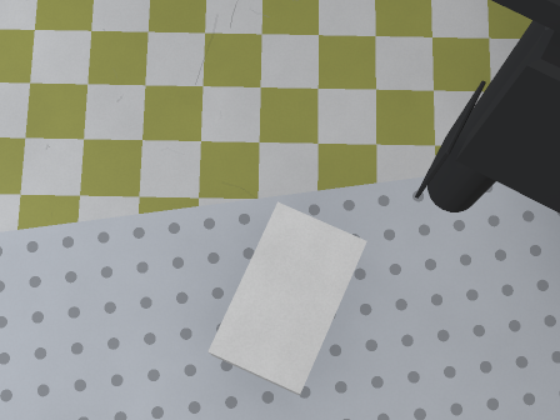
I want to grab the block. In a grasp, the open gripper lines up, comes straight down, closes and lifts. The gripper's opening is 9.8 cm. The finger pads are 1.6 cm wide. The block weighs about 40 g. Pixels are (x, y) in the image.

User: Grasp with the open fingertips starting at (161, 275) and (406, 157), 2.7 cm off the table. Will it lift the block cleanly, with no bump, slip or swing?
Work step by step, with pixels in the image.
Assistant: Way in: clear.
Between the pads: nothing. They close 0.7 cm short of it.
Answer: No
